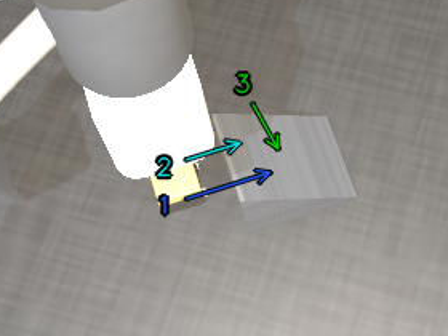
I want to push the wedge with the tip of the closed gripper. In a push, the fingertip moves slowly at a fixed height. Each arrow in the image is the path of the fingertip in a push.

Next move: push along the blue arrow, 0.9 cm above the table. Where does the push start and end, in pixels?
From [186, 198] to [269, 172]

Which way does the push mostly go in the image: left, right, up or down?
right

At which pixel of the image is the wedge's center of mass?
[271, 168]

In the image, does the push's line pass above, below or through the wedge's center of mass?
Through it

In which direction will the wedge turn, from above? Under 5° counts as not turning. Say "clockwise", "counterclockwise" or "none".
none
